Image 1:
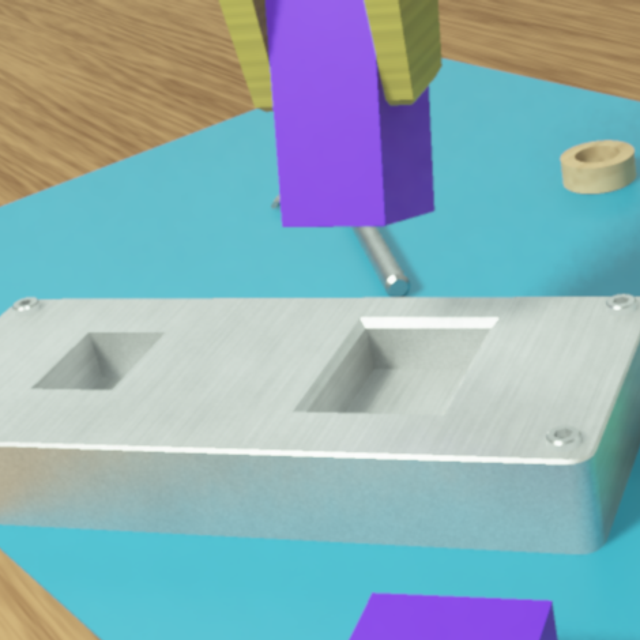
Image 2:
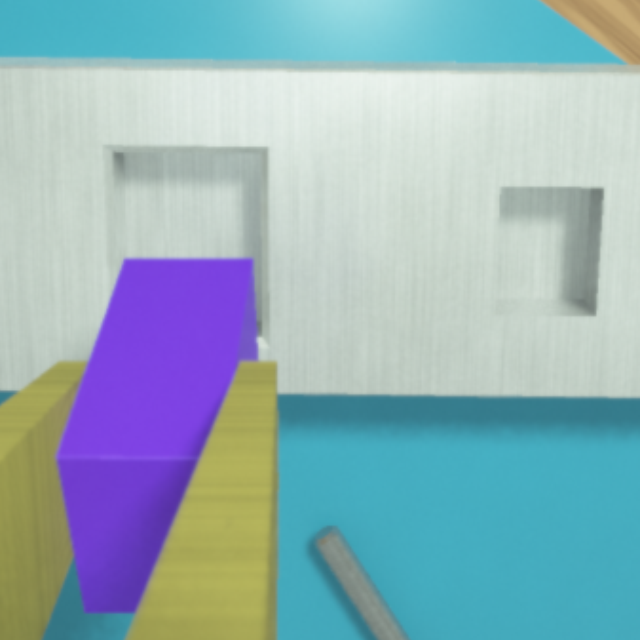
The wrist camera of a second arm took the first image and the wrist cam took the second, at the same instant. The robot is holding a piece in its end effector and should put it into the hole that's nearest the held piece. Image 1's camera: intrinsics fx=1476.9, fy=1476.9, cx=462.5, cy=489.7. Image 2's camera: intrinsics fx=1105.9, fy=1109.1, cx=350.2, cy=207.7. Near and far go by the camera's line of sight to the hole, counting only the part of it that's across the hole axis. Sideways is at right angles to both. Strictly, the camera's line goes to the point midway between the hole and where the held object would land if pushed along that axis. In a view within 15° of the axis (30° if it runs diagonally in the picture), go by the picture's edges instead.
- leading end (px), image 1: (361, 219)
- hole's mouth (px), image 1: (399, 363)
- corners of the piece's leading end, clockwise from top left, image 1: (281, 227), (339, 213), (434, 211), (385, 226)
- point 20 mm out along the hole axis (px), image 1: (379, 262)
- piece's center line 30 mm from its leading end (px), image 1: (350, 42)
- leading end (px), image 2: (195, 330)
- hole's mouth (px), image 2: (187, 248)
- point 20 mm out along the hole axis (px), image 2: (169, 279)
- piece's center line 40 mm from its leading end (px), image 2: (151, 529)
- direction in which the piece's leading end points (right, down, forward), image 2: [0.01, -0.51, 0.86]
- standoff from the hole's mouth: 2.55 cm
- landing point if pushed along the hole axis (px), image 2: (215, 283)
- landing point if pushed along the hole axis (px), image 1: (386, 346)
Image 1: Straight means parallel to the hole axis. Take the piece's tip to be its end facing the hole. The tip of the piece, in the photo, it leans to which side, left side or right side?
left
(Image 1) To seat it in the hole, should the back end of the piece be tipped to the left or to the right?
left
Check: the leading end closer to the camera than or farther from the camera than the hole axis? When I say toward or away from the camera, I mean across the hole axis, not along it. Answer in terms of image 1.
farther
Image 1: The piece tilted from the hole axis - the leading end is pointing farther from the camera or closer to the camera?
closer
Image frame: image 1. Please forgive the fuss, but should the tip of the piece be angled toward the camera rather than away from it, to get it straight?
No
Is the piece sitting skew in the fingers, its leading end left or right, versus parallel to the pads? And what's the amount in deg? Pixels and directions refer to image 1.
left, 1°
